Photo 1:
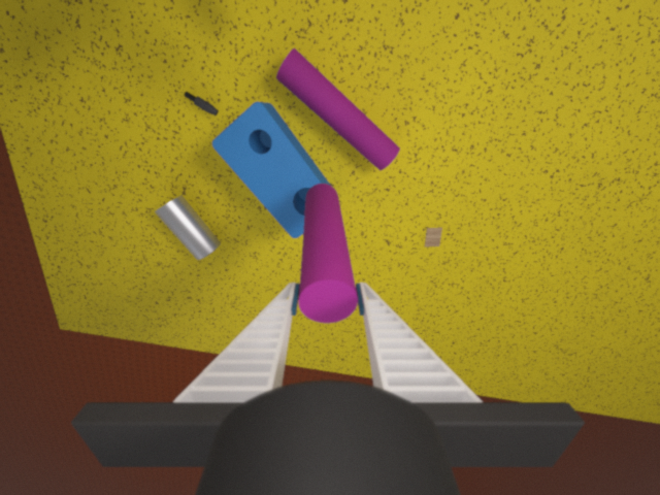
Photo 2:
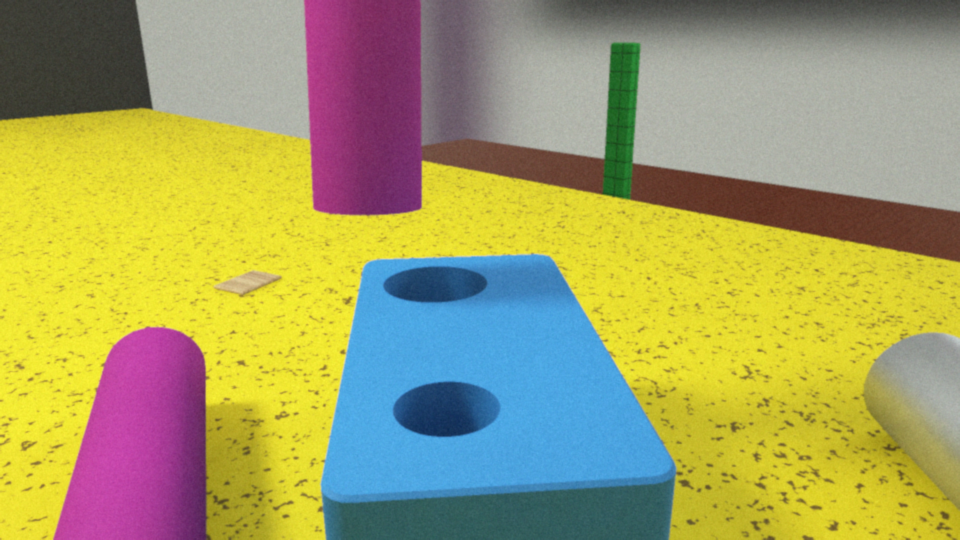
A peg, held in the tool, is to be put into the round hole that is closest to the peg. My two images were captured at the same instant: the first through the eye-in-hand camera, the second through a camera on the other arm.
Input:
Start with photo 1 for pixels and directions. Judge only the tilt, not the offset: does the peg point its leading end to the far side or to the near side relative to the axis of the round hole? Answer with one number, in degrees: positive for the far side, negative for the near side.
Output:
-5.3
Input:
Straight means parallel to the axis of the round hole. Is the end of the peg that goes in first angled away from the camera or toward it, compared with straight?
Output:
toward
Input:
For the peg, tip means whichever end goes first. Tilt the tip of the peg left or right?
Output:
Right
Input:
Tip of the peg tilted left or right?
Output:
Left
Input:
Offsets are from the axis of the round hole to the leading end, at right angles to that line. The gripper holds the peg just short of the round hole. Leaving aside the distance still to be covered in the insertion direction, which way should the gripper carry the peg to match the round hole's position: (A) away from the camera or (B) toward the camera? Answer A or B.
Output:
A
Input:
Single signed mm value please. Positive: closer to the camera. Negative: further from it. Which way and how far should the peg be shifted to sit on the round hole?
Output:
-12.0
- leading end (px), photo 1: (322, 199)
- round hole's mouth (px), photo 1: (307, 202)
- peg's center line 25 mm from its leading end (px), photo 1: (322, 211)
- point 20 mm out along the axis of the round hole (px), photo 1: (306, 209)
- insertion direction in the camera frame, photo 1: [0.00, -0.46, 0.89]
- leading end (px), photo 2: (368, 207)
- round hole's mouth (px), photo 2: (435, 283)
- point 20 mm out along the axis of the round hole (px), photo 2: (433, 213)
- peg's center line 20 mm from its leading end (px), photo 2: (366, 130)
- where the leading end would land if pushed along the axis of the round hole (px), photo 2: (372, 284)
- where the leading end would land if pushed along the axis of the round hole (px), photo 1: (322, 192)
